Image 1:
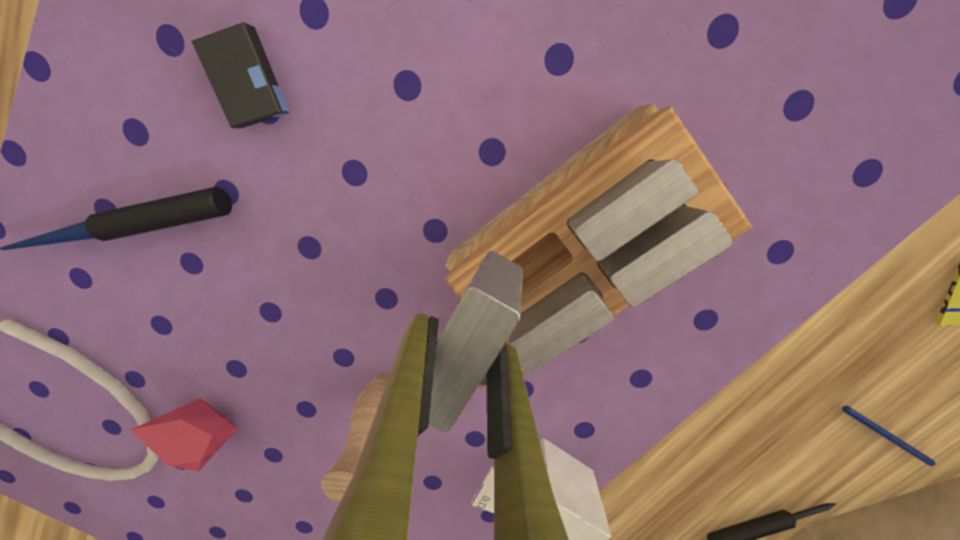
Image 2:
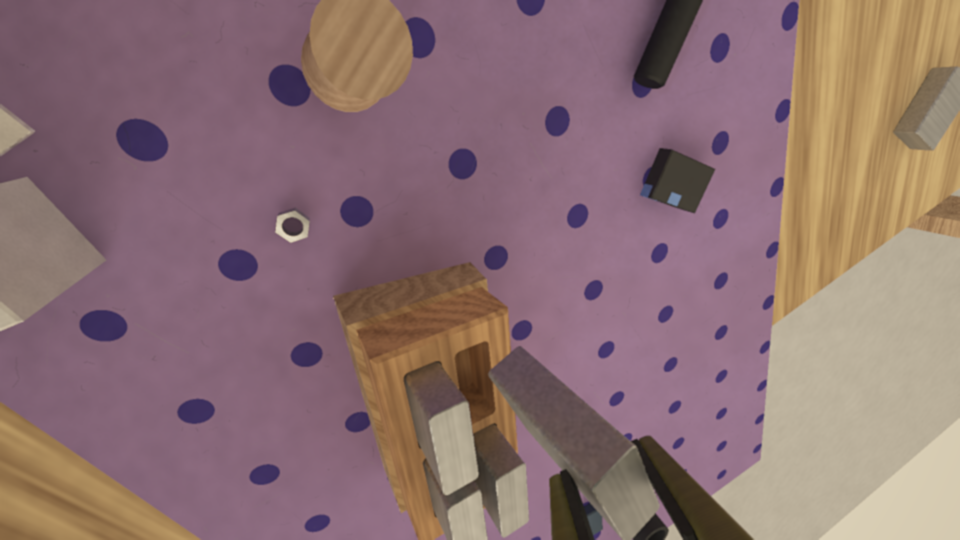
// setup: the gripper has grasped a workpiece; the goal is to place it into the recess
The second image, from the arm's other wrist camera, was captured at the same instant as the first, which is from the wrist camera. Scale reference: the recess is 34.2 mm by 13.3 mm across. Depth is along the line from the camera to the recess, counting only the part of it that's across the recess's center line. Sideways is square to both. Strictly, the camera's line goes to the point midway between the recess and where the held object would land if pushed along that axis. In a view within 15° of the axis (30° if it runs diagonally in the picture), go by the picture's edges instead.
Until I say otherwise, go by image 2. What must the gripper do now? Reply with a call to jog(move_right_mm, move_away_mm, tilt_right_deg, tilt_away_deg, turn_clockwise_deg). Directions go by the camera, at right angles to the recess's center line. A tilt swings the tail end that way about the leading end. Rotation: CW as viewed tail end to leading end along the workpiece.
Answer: jog(-10.4, 9.2, 0, -1, 23)

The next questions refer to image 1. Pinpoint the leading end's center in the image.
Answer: [480, 303]

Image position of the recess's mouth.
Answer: [525, 273]

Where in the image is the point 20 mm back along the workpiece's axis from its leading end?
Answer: [471, 328]

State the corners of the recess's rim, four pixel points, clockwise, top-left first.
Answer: [477, 286], [553, 229], [575, 259], [499, 313]

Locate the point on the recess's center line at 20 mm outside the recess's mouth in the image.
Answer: [524, 289]

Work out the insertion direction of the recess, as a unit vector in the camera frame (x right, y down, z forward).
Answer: [0.12, -0.25, 0.96]

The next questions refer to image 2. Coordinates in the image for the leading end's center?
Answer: [524, 390]

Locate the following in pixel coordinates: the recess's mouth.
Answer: [476, 385]

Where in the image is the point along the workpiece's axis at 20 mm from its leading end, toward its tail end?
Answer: [570, 437]

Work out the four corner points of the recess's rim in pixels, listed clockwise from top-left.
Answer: [453, 353], [488, 339], [495, 412], [465, 428]

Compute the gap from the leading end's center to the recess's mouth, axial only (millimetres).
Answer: 23.1

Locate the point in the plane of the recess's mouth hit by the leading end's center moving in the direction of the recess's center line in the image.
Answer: [485, 350]

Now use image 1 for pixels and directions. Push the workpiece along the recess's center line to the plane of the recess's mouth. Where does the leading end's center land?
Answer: [488, 282]

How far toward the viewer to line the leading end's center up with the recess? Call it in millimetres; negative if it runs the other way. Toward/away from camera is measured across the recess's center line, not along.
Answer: 6.4

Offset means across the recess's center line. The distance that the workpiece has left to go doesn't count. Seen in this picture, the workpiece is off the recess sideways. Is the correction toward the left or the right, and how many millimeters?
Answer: Toward the right, 12.3 mm

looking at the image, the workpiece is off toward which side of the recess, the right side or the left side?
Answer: the left side
